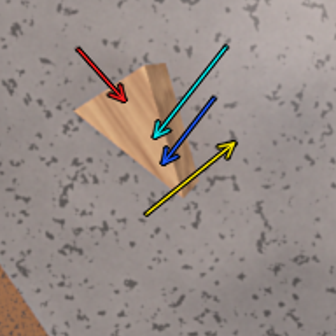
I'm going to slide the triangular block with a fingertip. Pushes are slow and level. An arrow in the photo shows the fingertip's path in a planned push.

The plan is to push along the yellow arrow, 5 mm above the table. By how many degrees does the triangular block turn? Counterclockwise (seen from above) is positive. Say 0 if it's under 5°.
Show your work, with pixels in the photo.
The push goes from (146, 214) to (233, 143).
In the photo, it goes mostly right.
The center of mass is at (146, 121). Projected to the push's height, it's at (154, 117).
The push's line passes below the center of mass.
Pushing right, below the center of mass, turns it counterclockwise.
Answer: 50
